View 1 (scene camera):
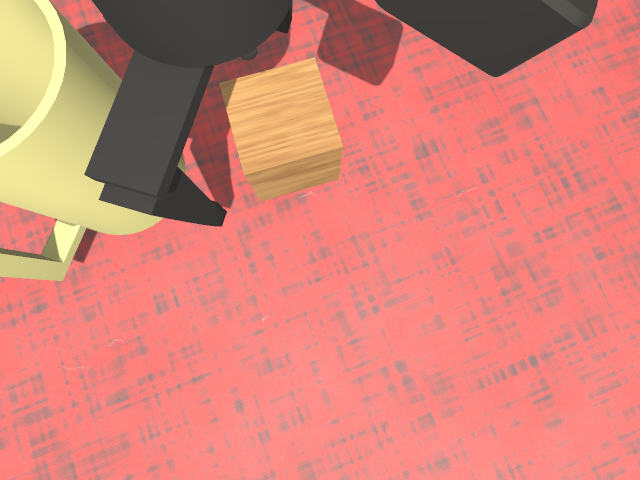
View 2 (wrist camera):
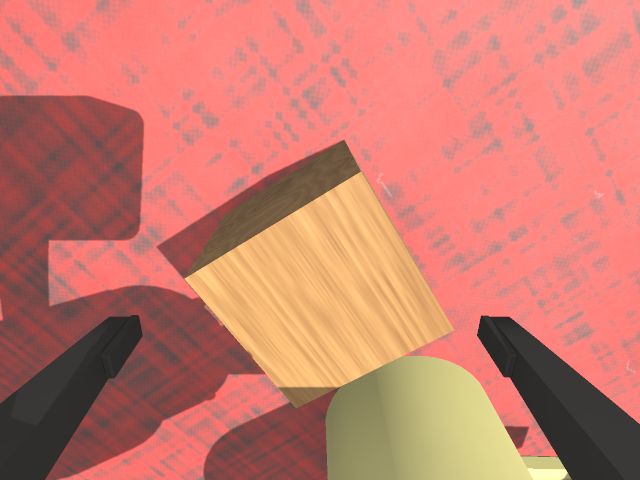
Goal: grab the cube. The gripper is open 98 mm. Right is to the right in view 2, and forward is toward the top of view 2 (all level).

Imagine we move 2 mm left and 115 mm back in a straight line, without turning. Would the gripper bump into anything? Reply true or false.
true
